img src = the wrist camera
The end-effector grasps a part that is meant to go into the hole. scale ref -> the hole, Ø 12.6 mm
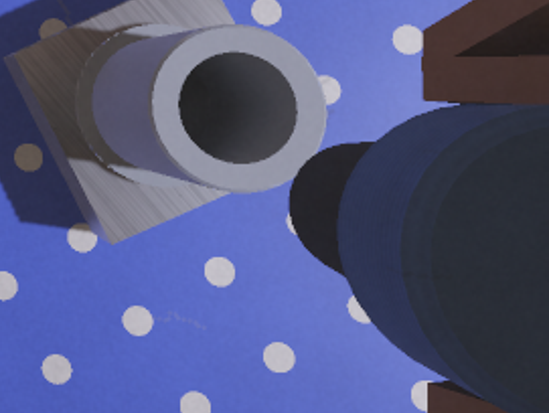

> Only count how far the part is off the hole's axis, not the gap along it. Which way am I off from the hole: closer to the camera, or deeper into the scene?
Closer to the camera.
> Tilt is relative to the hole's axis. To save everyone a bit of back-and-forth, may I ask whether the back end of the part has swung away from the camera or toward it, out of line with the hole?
Toward
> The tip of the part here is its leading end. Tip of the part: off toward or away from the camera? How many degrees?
Away, 4°
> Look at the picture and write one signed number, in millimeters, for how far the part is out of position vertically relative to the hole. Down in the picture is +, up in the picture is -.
+8 mm
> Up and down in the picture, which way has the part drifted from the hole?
Down
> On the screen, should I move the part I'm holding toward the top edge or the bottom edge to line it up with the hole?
top
